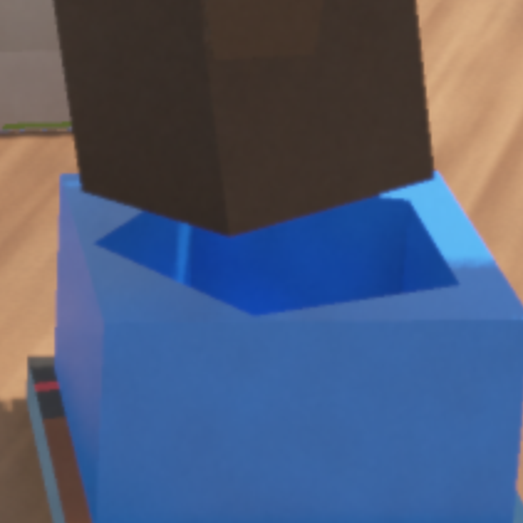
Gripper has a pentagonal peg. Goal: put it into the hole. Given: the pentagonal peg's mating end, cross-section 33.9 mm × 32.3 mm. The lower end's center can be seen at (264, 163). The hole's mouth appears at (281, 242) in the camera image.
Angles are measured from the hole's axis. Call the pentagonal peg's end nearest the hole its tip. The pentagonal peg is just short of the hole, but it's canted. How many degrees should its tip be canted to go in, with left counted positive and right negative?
+10°
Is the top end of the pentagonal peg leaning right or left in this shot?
Left.
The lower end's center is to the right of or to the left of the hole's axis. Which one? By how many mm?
left, 2.1 mm
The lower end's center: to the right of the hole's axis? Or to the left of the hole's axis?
left
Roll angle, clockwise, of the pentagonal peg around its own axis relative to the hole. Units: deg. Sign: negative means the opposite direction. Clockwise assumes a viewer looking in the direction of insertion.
+2
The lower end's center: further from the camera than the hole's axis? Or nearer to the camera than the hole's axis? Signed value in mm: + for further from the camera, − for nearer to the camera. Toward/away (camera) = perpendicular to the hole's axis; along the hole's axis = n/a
-7.8
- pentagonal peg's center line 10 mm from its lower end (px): (252, 66)
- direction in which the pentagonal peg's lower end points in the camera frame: [0.17, 0.93, 0.31]
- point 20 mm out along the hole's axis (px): (293, 53)
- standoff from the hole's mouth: 11.2 mm
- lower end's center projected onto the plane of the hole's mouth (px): (258, 270)
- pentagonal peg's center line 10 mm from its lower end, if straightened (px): (270, 65)
